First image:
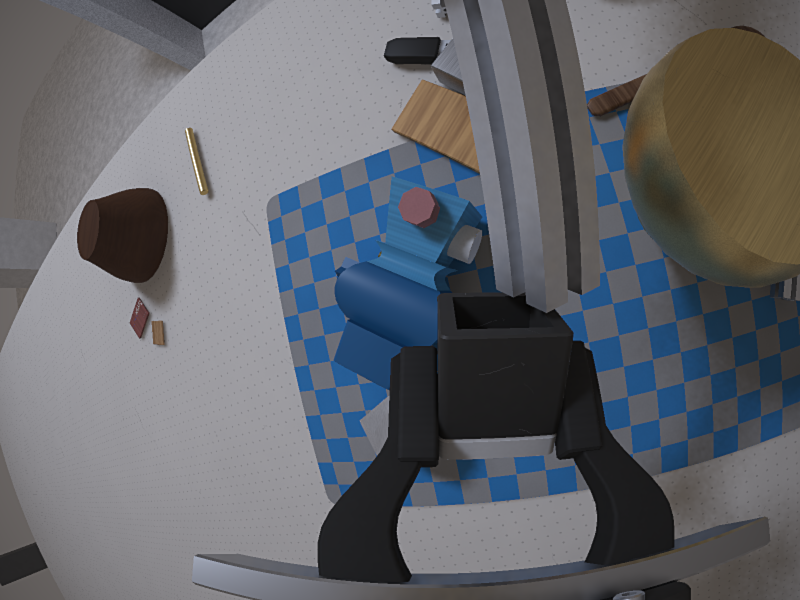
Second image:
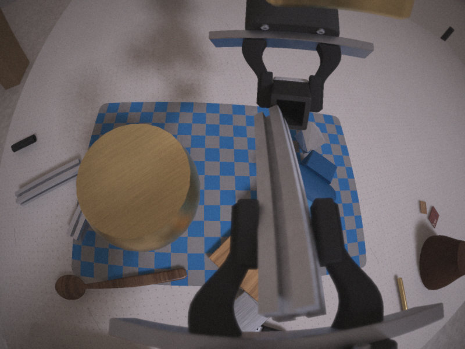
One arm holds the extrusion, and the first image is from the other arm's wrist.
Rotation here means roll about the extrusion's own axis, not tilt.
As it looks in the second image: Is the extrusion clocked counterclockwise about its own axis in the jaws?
yes

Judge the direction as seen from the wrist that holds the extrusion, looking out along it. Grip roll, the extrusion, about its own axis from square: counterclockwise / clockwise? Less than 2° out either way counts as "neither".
counterclockwise

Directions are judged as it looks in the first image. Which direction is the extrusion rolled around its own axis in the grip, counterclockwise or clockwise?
counterclockwise

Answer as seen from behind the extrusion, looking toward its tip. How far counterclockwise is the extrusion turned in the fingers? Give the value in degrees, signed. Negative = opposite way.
28
